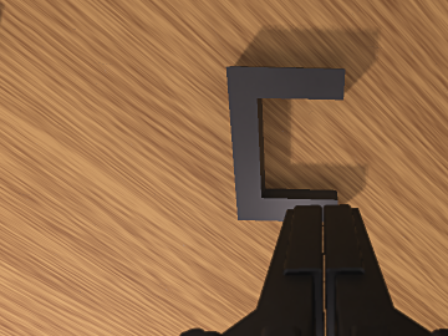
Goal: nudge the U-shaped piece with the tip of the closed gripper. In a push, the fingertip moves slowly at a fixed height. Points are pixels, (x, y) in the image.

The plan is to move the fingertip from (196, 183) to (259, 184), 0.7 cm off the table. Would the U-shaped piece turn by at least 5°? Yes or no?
Yes
